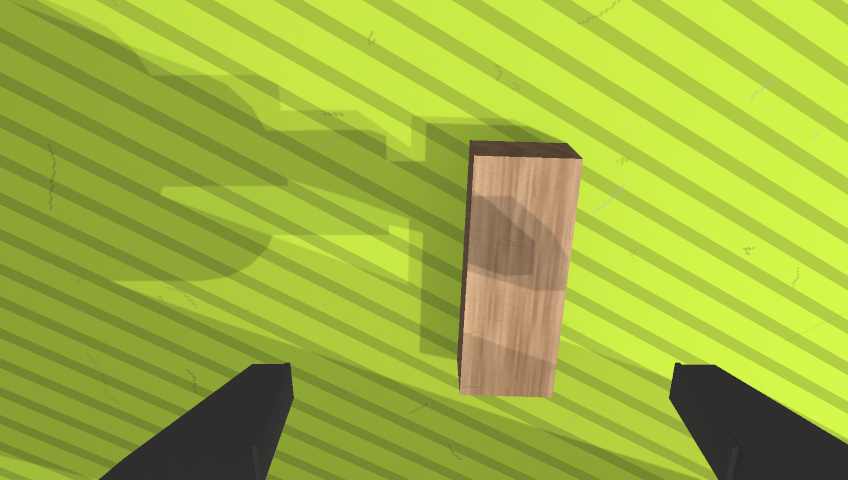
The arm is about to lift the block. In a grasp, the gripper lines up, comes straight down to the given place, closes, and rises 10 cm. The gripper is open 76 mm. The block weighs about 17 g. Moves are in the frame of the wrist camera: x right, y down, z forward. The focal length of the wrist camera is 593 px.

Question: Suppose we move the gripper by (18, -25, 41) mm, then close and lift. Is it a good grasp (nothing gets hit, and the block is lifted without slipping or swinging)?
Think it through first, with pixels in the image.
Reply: Open fingertips: (393, 252) and (675, 251)
Their height above the table: 4 mm
Way in: clear.
The fingers overlap it by 13 mm from their tips.
Width at the pads: 25 mm
Once gripped, the pads press on it head-on.
Weight: about 17 g
Center of mass: (512, 272), 4 mm horizontally from the middle of where it's gripped
The pads can hold that.
Answer: Yes.

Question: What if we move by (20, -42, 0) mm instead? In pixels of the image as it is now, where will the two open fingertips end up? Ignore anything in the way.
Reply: (393, 169) and (772, 168)

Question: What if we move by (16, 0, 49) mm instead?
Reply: (385, 339) and (653, 339)
